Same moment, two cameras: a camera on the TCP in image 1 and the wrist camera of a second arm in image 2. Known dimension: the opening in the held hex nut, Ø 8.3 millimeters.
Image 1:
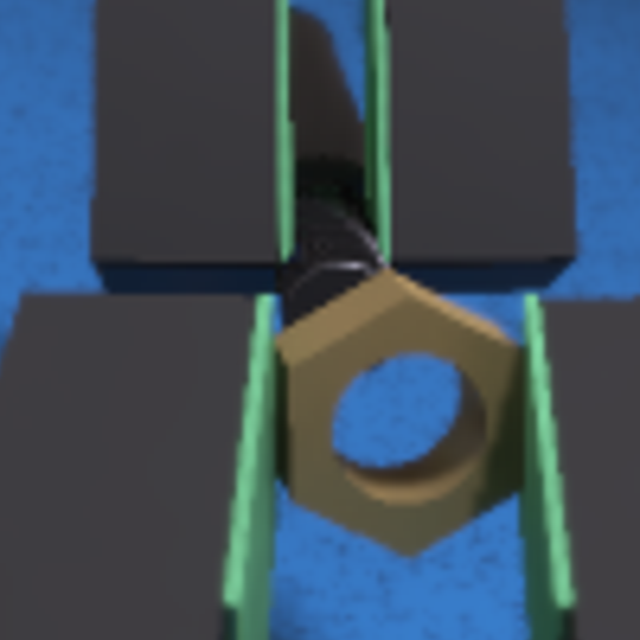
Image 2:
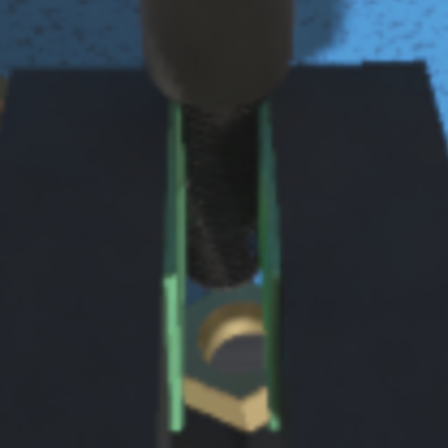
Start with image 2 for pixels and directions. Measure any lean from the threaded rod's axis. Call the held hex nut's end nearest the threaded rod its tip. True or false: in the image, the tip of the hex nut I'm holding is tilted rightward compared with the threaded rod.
False
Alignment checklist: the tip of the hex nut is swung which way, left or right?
left
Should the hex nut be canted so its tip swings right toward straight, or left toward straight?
Right
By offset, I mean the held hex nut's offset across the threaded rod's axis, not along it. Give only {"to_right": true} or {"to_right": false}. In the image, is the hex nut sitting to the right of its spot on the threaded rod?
{"to_right": true}
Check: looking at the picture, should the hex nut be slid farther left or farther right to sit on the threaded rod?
Farther left
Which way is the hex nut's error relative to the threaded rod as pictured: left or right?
Right
